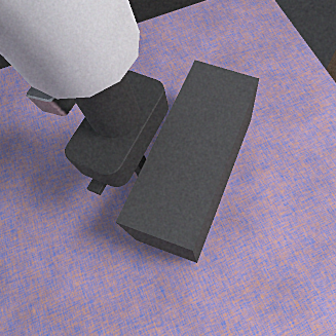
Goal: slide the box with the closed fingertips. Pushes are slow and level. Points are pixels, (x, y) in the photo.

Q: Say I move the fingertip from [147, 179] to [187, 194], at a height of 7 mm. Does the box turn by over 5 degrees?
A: Yes.
